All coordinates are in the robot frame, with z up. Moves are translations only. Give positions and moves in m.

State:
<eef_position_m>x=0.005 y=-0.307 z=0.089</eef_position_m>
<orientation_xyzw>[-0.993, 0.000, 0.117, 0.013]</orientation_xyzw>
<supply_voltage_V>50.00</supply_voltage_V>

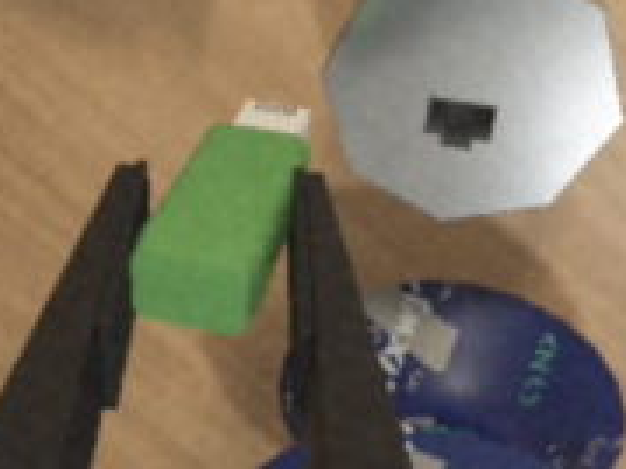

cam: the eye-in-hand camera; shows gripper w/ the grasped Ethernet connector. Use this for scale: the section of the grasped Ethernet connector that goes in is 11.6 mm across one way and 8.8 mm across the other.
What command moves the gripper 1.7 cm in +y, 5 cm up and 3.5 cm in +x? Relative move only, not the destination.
x=0.035 y=0.017 z=0.050
